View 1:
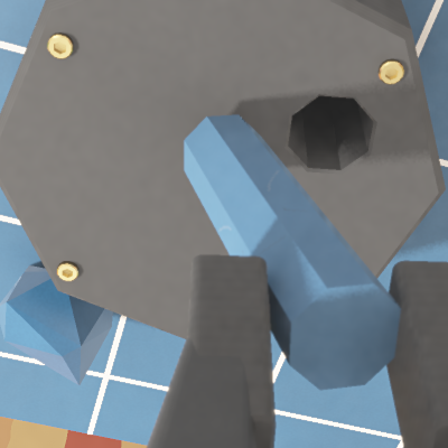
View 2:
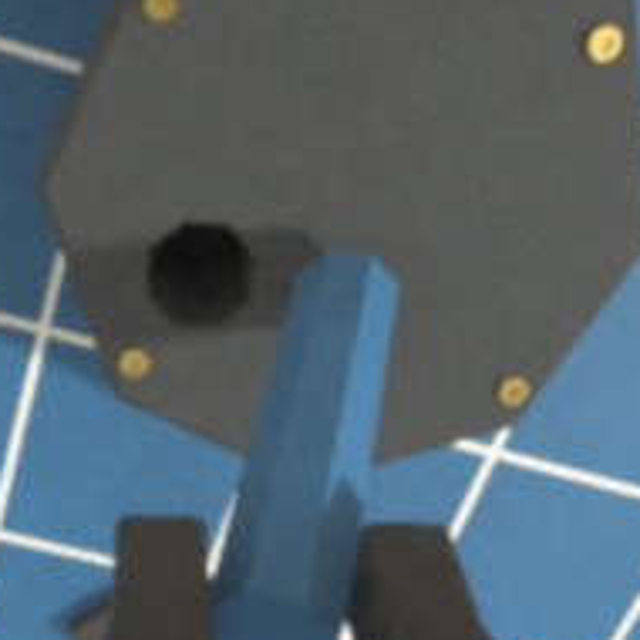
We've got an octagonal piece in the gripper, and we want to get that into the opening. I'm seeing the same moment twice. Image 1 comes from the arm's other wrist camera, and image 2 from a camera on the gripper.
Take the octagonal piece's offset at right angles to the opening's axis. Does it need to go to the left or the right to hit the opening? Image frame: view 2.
left
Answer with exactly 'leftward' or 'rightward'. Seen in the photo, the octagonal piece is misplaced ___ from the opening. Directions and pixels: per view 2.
rightward
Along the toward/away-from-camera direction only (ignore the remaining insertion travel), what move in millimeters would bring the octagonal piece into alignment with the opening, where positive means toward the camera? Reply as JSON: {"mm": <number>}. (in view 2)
{"mm": 7.1}
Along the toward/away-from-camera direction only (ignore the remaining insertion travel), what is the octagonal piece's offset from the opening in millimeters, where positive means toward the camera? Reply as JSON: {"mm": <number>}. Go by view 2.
{"mm": -7.1}
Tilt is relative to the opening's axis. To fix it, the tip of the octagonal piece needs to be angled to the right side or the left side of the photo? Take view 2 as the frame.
It needs to be angled to the left side.
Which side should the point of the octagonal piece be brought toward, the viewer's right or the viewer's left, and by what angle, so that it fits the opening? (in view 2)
The viewer's left, 15.7°
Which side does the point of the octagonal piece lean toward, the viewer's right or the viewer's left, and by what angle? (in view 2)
The viewer's right, 15.7°
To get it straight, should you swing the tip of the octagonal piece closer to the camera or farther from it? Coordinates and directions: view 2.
farther
